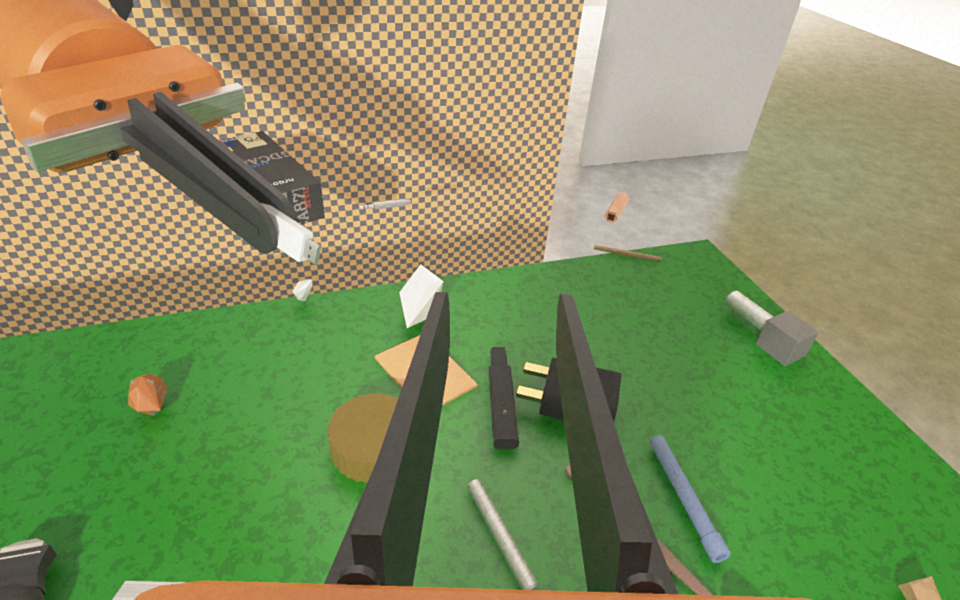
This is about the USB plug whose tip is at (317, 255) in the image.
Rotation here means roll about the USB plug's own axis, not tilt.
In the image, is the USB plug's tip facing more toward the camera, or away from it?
Toward
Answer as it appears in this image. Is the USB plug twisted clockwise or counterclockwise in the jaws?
Clockwise
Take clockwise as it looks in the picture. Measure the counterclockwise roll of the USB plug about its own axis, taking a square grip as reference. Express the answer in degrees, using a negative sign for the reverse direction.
-16
